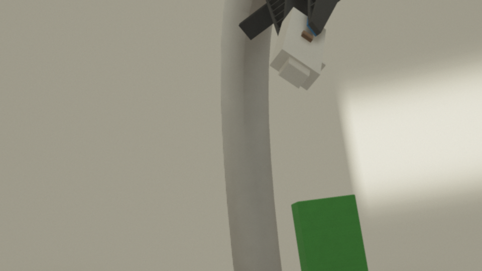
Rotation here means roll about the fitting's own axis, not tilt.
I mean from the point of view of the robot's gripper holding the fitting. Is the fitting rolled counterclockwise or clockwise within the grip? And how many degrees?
Clockwise, 17.3°
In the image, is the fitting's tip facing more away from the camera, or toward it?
Toward
